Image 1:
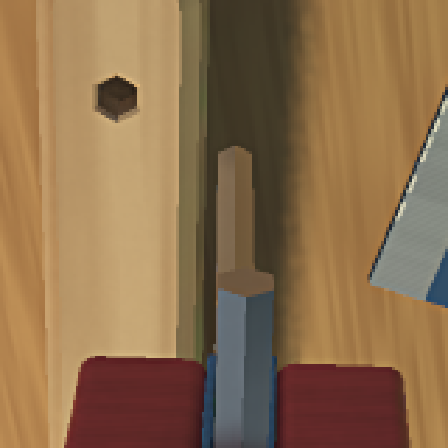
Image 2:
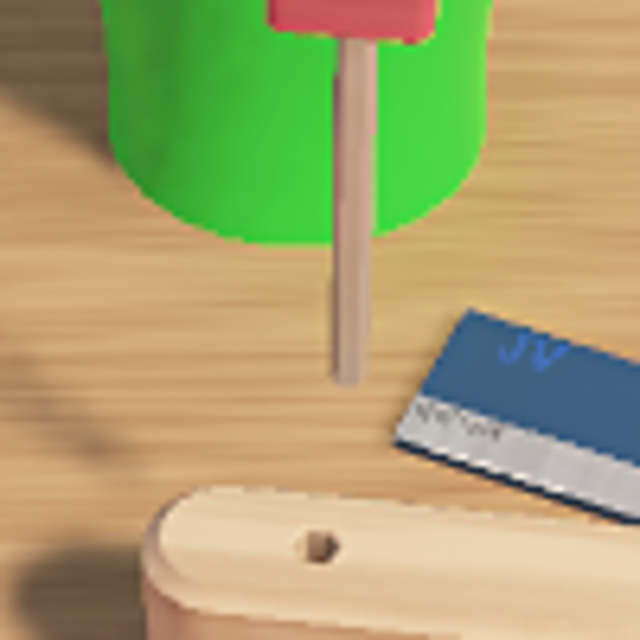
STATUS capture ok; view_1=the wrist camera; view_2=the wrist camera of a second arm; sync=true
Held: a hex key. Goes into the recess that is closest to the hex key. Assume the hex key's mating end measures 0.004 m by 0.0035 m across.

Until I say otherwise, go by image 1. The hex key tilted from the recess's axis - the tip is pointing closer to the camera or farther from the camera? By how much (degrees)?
0 degrees

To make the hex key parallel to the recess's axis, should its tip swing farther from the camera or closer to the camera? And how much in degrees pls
0 degrees

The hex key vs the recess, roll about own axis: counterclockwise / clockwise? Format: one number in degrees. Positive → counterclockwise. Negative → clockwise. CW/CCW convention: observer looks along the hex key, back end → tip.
0

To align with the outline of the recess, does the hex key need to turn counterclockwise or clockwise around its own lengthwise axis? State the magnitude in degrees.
0 degrees

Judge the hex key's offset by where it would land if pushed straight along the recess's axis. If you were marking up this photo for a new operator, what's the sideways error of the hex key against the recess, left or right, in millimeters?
Right, 13 mm

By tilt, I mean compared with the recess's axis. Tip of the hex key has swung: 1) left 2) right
1

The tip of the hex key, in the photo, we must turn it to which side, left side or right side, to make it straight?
right
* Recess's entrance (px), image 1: [117, 97]
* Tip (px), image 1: [234, 161]
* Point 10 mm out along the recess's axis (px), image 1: [108, 135]
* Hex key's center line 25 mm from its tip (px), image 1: [234, 275]
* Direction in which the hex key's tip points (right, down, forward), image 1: [0.00, -0.52, 0.86]
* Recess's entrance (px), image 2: [315, 544]
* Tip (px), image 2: [348, 377]
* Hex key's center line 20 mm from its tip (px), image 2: [352, 228]
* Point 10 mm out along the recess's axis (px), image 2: [316, 480]
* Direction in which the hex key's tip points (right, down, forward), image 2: [-0.03, 0.61, 0.79]
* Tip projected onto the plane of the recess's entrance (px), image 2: [347, 453]
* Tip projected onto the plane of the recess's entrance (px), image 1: [238, 116]
